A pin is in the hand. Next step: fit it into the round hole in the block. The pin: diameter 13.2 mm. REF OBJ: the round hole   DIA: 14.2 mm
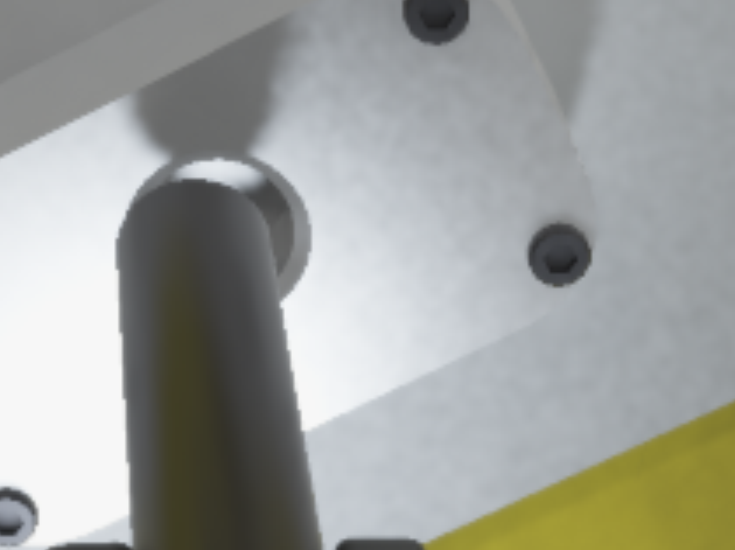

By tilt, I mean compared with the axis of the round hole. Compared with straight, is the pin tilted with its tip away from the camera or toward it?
It's tilted with its tip toward the camera.
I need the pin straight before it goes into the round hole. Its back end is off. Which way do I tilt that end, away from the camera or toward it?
Toward the camera.
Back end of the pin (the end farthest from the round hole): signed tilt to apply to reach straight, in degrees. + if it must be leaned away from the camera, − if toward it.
-6°
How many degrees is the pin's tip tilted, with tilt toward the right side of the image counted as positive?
-4°
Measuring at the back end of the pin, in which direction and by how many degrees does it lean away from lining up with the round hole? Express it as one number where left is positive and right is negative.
-4°
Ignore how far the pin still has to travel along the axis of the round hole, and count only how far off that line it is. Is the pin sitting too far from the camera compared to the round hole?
No
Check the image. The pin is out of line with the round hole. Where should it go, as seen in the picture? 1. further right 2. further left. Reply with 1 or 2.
1
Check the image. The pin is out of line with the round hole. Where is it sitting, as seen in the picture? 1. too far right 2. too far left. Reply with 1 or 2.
2
